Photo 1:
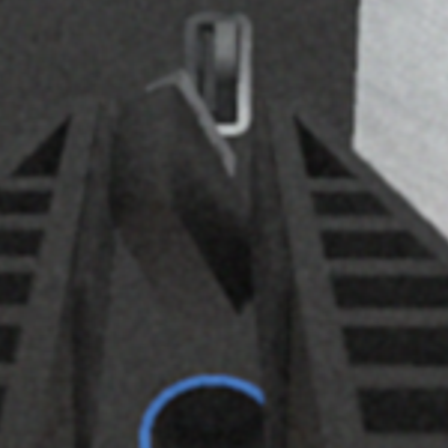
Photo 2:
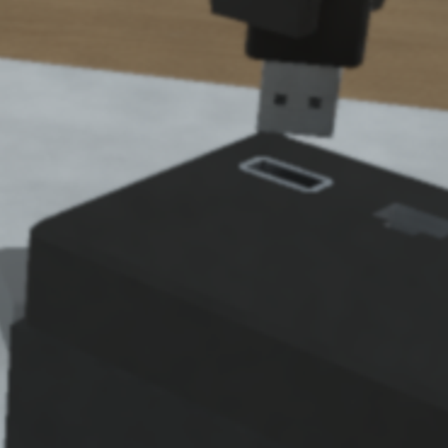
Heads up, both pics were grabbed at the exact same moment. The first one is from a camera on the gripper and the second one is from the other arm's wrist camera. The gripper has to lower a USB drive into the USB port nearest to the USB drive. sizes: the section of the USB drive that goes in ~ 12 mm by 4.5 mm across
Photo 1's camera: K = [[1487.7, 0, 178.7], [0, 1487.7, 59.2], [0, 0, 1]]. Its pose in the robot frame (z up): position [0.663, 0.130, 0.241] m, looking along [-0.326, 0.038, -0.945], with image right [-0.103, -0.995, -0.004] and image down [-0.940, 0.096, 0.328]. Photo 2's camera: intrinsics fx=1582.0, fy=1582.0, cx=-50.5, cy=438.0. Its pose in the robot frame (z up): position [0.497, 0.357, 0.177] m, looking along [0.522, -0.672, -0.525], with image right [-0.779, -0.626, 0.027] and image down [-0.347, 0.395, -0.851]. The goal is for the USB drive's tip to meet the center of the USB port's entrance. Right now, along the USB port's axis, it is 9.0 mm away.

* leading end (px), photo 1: (191, 121)
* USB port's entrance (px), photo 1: (217, 73)
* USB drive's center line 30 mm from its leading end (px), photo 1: (179, 241)
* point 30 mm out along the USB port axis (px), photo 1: (223, 178)
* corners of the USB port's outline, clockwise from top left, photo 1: (195, 21), (240, 22), (238, 124), (195, 124)
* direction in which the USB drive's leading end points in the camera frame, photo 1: [0.05, -0.33, 0.94]
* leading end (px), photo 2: (294, 130)
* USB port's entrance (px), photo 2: (285, 174)
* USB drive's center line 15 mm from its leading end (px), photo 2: (306, 38)
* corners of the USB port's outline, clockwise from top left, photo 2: (244, 167), (262, 159), (327, 181), (309, 189)
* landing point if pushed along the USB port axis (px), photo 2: (286, 183)
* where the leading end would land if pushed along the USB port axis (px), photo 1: (191, 93)

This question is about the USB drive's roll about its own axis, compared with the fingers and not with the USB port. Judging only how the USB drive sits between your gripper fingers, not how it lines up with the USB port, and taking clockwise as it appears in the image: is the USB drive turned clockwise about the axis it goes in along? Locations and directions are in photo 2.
No

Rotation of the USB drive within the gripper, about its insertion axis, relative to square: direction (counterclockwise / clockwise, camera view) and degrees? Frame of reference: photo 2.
counterclockwise, 29.0°

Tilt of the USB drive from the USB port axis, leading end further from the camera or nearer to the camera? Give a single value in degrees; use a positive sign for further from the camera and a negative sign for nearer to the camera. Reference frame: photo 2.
1.9

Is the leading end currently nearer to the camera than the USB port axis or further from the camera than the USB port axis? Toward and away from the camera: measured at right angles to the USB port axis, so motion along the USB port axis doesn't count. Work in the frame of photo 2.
nearer

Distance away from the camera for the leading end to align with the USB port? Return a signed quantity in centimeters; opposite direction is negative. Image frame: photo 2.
0.38

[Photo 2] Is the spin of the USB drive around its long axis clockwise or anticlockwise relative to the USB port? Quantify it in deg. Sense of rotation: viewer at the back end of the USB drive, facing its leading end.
anticlockwise, 29.0 degrees

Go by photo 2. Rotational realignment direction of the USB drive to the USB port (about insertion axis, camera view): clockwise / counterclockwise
clockwise
